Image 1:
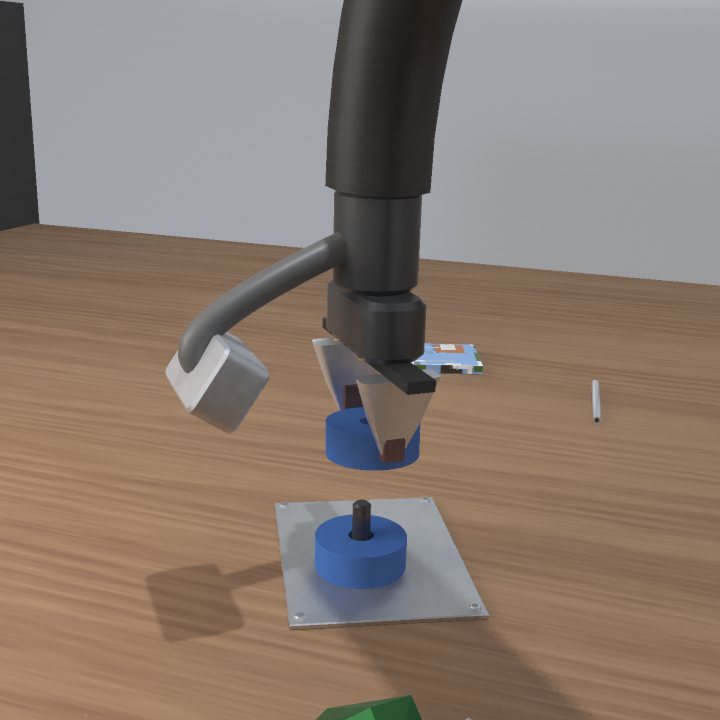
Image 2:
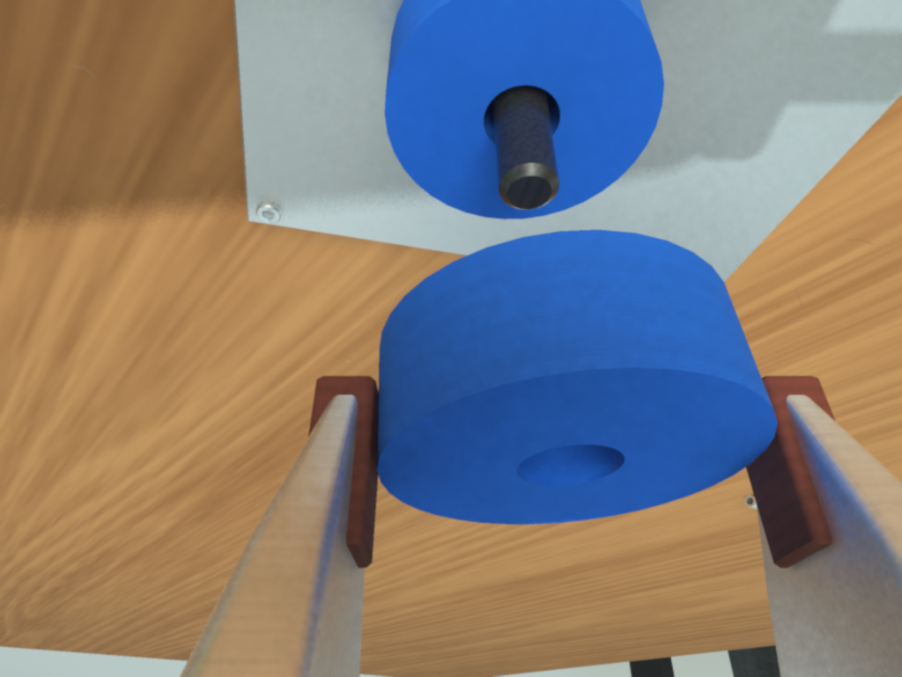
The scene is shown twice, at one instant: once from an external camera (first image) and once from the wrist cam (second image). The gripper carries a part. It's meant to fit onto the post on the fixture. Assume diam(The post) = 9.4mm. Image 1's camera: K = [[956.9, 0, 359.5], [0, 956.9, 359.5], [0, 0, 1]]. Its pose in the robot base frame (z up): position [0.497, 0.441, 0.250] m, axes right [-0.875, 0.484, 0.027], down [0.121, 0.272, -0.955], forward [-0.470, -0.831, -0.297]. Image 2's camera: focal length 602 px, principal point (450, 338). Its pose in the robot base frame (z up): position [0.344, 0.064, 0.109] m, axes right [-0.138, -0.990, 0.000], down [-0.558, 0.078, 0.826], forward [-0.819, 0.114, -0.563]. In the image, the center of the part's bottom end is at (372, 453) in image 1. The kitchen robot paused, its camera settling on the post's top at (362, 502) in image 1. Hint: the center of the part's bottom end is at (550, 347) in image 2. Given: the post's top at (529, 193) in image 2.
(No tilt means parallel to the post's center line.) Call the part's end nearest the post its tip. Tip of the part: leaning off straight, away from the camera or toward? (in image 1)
Toward
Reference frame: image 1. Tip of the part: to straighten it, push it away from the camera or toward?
Away
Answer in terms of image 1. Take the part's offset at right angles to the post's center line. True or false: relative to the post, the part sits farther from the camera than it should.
True
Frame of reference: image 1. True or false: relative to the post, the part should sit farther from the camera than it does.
False
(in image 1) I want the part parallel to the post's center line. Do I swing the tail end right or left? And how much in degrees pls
1° right
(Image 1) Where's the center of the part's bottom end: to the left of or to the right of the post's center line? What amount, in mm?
4.3 mm right
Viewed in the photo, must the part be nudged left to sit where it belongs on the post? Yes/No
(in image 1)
Yes
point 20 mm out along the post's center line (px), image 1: (363, 465)
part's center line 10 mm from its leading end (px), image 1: (372, 434)
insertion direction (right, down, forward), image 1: [-0.03, 0.95, 0.30]
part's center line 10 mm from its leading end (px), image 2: (561, 412)
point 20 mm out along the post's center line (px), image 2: (540, 295)
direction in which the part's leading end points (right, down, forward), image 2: [-0.05, -0.83, 0.55]
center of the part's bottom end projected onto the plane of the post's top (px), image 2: (535, 218)
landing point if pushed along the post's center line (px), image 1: (370, 499)
